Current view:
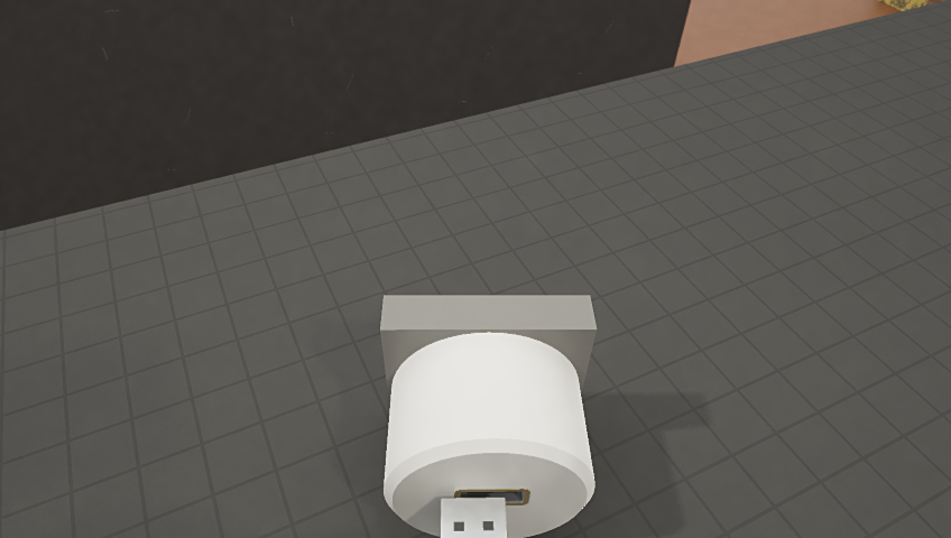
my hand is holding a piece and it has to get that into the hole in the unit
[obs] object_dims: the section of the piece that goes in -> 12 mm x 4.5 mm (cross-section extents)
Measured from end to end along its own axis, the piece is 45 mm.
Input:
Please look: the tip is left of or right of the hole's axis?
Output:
left
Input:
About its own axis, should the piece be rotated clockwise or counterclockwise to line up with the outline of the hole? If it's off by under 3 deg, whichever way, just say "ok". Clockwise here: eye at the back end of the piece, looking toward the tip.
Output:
ok
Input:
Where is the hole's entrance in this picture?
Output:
[492, 497]
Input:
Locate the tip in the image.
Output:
[473, 502]
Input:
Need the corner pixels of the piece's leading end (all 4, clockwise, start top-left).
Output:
[440, 497], [505, 496], [504, 508], [441, 509]
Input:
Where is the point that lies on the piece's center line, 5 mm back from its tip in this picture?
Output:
[473, 528]
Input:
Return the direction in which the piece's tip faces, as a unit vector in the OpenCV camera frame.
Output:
[-0.02, -0.67, 0.74]
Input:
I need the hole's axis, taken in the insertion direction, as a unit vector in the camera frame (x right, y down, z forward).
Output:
[-0.02, -0.71, 0.70]
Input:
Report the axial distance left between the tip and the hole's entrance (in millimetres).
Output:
1 mm
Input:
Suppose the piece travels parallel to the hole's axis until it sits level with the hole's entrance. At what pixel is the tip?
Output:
[473, 496]
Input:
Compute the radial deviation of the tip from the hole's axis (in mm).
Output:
4 mm
